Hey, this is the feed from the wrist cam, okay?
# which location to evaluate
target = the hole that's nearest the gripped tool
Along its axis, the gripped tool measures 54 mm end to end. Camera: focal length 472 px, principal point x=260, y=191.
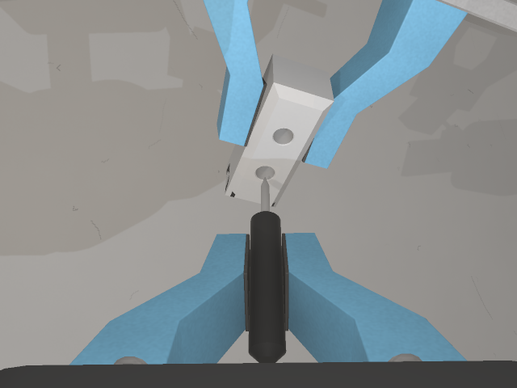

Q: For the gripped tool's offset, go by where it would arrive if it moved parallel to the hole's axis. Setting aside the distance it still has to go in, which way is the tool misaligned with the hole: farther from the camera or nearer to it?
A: Farther
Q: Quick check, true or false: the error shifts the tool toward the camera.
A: False
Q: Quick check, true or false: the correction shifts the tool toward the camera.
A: True
